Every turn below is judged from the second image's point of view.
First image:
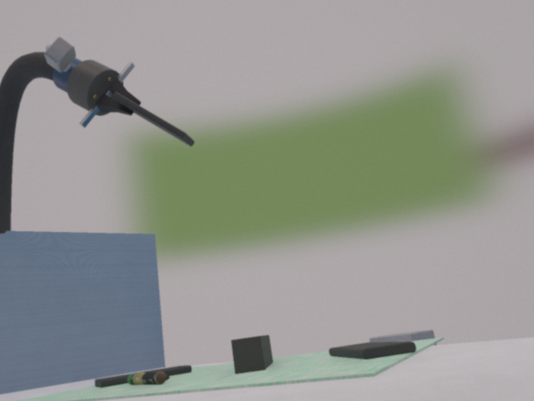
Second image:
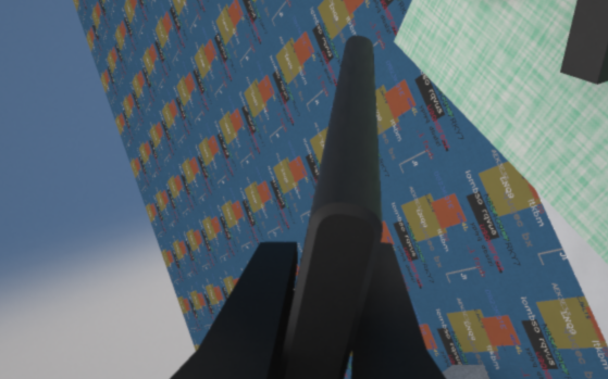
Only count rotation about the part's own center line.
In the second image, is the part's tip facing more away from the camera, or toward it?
away

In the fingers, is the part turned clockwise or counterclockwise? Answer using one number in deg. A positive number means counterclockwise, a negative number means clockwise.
-12
